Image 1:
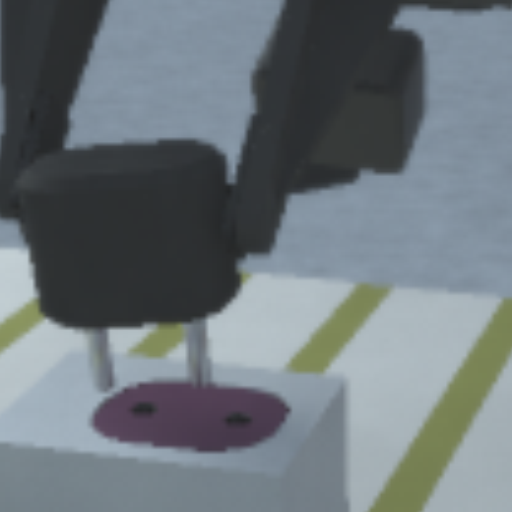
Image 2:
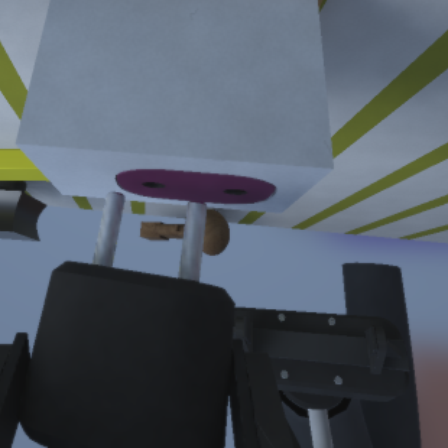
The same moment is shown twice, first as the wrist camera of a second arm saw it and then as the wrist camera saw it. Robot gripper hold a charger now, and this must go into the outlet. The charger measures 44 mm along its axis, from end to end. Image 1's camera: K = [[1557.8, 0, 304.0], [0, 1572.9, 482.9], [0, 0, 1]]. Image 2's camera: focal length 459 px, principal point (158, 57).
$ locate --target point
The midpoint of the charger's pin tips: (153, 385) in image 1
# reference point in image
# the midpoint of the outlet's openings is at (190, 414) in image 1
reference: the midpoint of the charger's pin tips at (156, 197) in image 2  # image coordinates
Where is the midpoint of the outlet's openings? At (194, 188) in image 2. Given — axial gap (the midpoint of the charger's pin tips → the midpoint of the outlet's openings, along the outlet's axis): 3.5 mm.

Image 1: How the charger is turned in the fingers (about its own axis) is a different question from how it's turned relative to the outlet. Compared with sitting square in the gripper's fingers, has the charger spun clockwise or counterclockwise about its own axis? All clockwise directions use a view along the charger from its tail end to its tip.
Counterclockwise

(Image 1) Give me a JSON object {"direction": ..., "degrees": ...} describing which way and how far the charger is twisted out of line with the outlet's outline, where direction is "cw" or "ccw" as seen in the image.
{"direction": "ccw", "degrees": 13}

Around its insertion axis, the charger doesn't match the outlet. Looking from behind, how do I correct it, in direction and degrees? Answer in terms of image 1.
Clockwise by 13°

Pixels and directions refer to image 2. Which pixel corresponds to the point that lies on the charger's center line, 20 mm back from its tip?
(140, 297)

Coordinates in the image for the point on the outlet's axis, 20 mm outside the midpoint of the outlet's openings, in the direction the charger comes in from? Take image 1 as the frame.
(184, 314)

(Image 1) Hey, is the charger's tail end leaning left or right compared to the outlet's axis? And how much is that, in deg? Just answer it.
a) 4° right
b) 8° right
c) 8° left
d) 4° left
d

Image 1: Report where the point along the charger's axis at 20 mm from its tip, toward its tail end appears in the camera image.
(139, 286)

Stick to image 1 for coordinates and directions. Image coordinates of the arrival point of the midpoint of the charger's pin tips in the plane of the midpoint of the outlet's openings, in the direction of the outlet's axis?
(154, 402)

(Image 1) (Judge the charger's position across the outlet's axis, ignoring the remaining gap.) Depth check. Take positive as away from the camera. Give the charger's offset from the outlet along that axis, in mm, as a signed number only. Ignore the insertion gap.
+6.3

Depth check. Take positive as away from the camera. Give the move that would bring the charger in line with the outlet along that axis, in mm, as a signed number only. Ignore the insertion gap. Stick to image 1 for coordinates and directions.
-6.3

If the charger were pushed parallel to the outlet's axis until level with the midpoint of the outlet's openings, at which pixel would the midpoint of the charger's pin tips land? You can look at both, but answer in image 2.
(157, 182)

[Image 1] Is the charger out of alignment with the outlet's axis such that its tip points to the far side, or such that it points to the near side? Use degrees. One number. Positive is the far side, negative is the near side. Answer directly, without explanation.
-1

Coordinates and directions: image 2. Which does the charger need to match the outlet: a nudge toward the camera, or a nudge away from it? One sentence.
It needs a nudge away from the camera.

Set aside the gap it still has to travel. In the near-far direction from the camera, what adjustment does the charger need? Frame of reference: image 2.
Move it farther from the camera.
